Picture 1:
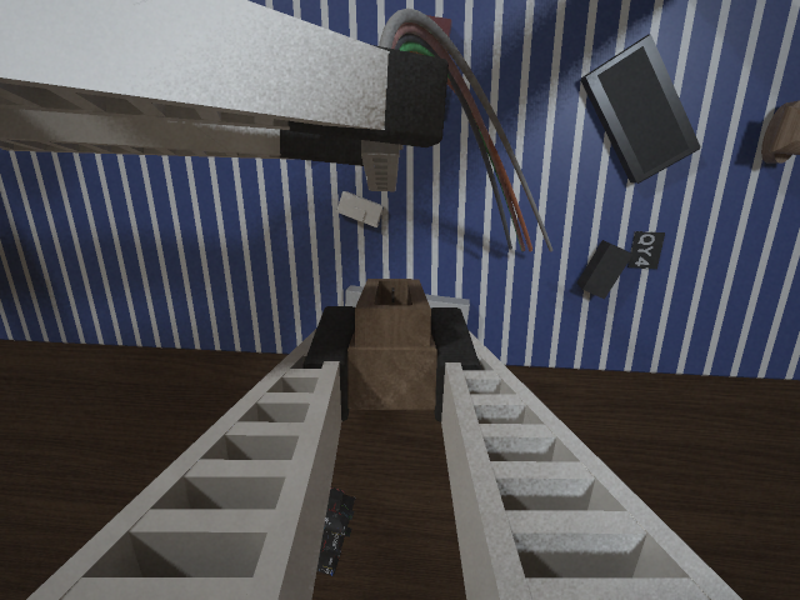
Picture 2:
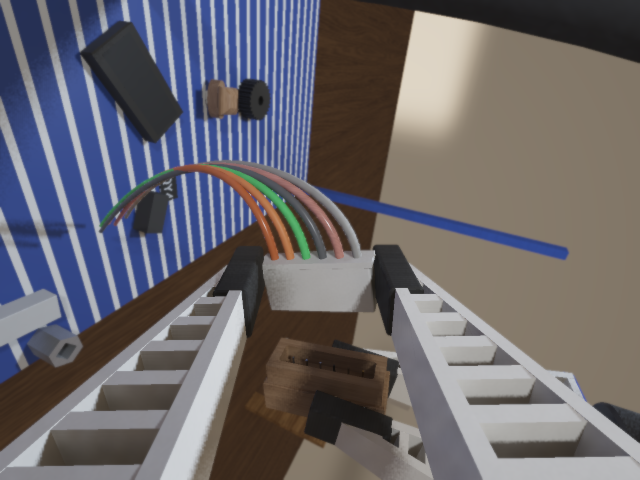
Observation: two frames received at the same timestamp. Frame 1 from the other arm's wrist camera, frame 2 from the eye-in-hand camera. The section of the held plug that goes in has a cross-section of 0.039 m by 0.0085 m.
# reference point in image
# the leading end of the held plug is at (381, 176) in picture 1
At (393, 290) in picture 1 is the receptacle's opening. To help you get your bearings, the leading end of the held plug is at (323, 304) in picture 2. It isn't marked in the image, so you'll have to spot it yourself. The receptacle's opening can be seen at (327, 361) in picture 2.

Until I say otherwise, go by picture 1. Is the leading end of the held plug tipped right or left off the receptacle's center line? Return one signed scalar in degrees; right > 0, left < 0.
-1
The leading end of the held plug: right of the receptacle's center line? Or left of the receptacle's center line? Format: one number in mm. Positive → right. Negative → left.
-3.5
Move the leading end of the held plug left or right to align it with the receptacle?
right
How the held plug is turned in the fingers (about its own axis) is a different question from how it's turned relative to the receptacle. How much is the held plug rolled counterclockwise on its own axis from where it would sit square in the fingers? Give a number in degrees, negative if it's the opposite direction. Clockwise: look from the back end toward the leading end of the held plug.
-16
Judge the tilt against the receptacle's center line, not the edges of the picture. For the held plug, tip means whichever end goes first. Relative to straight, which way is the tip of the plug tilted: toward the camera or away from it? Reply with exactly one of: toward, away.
toward
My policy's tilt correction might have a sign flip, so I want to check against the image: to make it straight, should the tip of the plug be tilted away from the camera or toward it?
The tip should be tilted away from the camera.
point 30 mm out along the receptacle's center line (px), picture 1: (394, 180)
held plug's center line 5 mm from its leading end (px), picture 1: (381, 157)
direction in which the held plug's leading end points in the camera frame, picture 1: [-0.03, 1.00, 0.05]
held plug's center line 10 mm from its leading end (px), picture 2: (319, 281)
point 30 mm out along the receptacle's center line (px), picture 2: (326, 301)
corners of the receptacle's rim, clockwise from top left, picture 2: (286, 345), (376, 362), (373, 379), (278, 360)
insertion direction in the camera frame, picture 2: [0.02, 0.90, 0.43]
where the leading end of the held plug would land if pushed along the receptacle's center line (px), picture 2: (324, 367)
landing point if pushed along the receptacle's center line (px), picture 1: (380, 290)
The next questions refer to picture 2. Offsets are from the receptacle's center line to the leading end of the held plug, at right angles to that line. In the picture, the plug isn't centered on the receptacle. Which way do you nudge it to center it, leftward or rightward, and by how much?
Rightward, 1.0 mm
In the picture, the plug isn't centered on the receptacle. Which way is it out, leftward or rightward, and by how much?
Leftward, 1.0 mm
